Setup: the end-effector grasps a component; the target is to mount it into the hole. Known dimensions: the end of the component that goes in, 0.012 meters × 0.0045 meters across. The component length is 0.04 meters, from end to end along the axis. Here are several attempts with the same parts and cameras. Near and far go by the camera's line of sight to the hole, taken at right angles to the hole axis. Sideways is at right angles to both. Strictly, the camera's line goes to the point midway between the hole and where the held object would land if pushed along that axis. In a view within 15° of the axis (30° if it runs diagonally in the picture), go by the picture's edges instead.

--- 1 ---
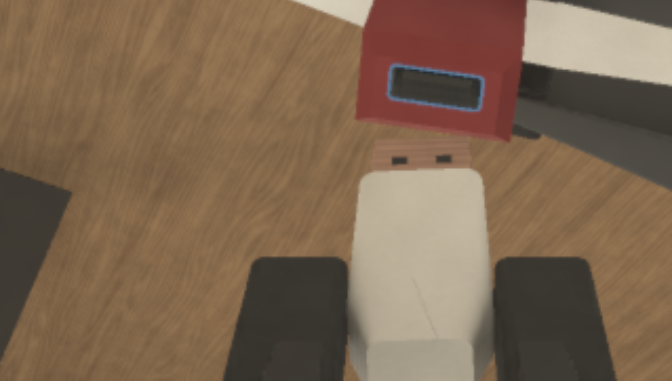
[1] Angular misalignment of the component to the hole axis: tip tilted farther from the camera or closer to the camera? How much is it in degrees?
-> Farther, 6.0 deg
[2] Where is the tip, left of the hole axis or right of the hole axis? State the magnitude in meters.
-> Right, 0.0001 m
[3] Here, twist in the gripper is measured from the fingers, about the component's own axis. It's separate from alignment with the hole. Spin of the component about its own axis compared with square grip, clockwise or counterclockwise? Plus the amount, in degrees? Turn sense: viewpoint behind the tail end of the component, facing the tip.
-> Counterclockwise, 2.6 deg
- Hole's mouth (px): [435, 87]

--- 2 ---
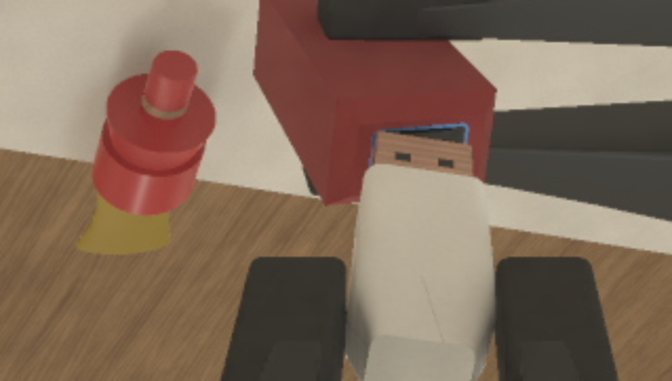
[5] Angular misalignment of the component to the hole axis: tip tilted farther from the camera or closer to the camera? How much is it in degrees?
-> Farther, 12.3 deg
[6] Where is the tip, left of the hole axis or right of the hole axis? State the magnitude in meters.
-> Left, 0.0003 m
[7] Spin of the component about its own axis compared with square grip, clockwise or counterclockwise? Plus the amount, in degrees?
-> Clockwise, 9.3 deg
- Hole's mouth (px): [419, 146]
